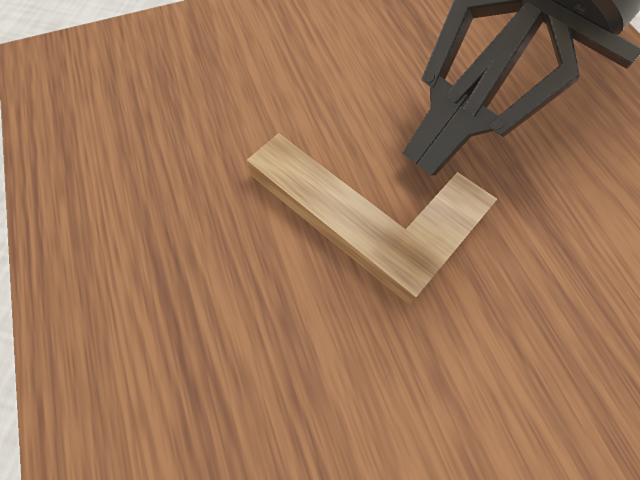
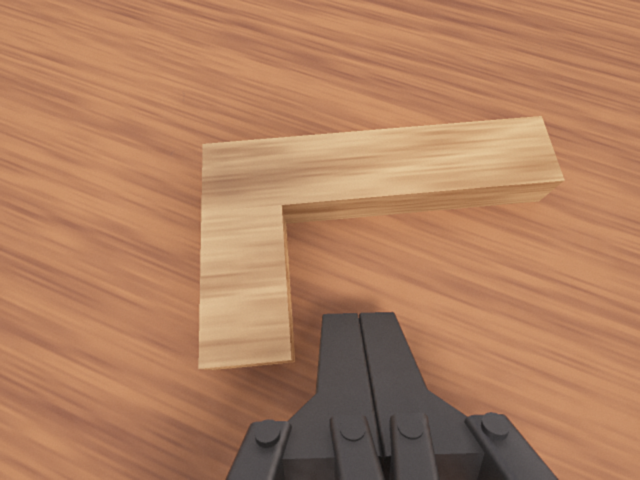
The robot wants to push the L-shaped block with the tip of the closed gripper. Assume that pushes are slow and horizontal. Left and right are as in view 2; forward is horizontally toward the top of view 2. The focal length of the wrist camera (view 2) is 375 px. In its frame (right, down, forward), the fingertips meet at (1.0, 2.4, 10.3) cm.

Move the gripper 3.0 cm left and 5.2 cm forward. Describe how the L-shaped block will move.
It slides, and turns clockwise by about 25° (seen from above).

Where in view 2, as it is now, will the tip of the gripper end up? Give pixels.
(260, 163)

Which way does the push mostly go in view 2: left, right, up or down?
up

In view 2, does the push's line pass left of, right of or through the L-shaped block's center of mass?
Left of it
